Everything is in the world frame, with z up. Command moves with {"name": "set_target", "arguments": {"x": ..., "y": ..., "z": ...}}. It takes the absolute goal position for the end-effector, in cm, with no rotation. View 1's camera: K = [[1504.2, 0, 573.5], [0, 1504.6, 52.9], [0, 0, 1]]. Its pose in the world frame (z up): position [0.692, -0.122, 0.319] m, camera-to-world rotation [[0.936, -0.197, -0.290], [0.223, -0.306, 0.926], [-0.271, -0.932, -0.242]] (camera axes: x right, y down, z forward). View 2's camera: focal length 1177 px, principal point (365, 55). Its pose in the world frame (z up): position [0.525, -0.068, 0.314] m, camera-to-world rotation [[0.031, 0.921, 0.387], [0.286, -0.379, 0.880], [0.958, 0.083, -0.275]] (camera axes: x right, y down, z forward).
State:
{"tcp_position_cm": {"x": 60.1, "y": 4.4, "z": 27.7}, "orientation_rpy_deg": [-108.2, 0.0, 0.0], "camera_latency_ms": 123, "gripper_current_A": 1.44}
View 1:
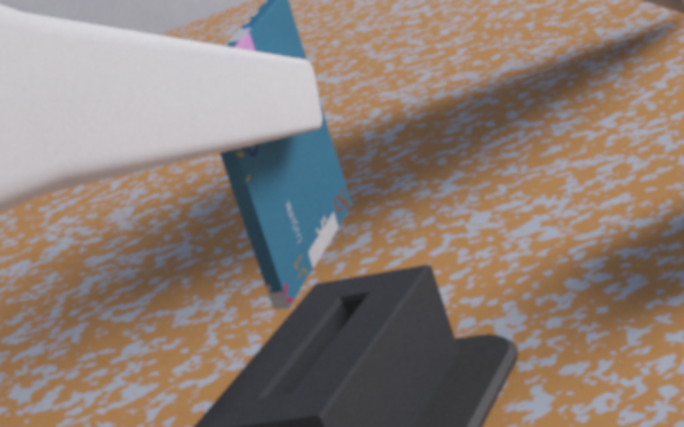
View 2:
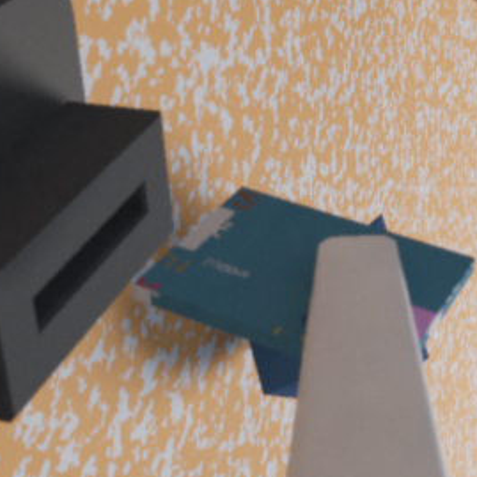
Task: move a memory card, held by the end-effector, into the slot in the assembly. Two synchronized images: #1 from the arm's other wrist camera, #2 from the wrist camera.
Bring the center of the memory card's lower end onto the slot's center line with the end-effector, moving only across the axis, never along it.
{"name": "set_target", "arguments": {"x": 60.1, "y": 3.8, "z": 27.7}}
